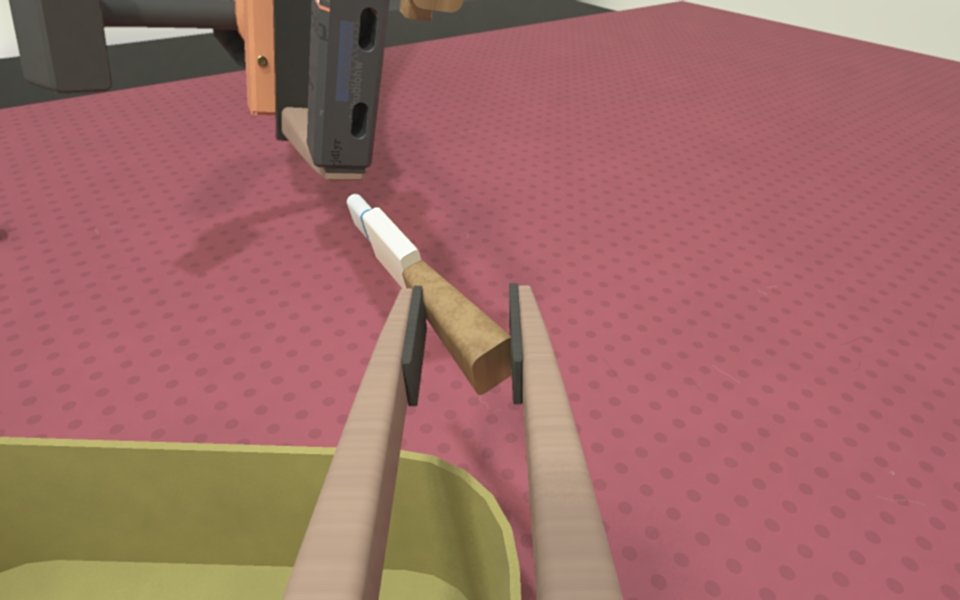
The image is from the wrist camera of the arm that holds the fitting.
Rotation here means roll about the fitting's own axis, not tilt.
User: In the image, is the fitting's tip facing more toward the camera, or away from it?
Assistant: Away

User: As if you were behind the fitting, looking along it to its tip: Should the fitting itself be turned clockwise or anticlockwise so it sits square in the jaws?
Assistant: Clockwise
